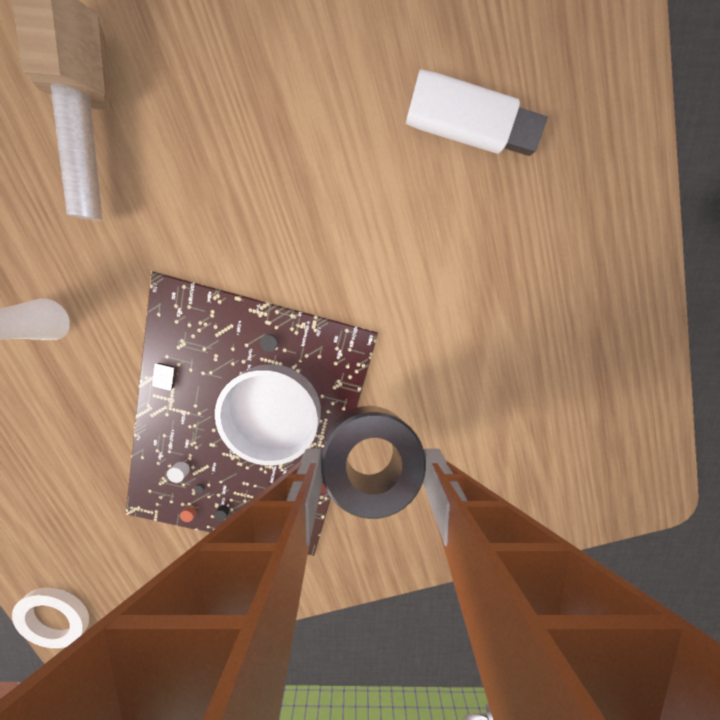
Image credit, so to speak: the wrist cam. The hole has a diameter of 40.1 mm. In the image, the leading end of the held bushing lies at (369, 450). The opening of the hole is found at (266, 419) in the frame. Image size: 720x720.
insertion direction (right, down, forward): [0.00, -0.23, 0.97]
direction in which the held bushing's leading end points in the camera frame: [-0.05, 0.03, 1.00]
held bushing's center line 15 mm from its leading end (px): (372, 461)
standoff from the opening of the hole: 11.4 mm

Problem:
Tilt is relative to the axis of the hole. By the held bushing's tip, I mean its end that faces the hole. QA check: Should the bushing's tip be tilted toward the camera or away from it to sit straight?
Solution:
The tip should be tilted 16° toward the camera.

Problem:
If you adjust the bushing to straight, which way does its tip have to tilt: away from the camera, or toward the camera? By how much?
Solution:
Toward the camera, 16 degrees
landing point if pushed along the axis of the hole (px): (368, 436)
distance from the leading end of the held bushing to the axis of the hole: 44.9 mm
